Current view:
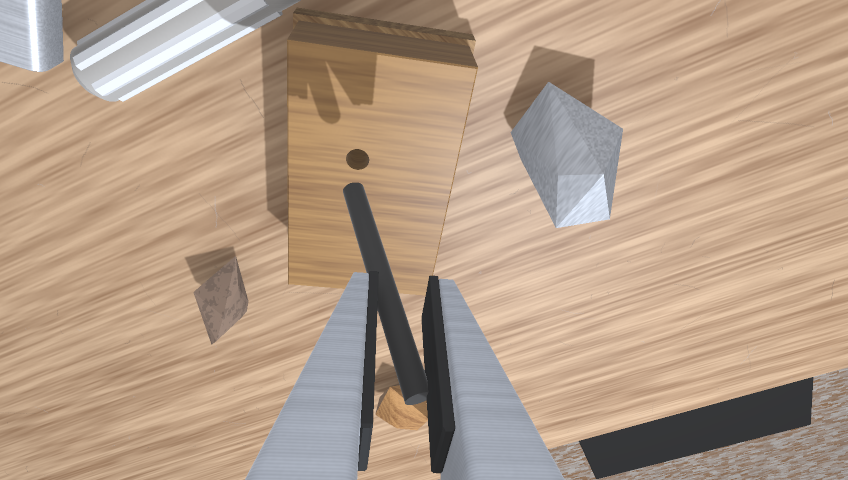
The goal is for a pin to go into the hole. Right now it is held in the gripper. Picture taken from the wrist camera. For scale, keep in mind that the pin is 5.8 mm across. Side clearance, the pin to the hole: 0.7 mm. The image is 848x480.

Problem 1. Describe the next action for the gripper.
Swing the pin's tail end 17.8° to the left and 13.6° toward the viewer, pivoting on its tip. Move the pin 2 mm away from the viewer. Then guide it straight in.
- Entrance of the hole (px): (357, 159)
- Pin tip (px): (353, 189)
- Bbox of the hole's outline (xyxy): [345, 149, 369, 169]
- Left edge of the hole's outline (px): (346, 157)
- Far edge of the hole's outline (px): (356, 169)
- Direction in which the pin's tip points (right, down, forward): [-0.30, -0.77, 0.57]
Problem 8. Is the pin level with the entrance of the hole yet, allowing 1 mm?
No
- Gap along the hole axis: 21 mm
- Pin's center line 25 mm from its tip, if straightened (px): (346, 245)
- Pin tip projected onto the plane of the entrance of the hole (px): (357, 153)
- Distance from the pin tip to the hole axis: 2 mm
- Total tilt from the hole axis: 22.3°
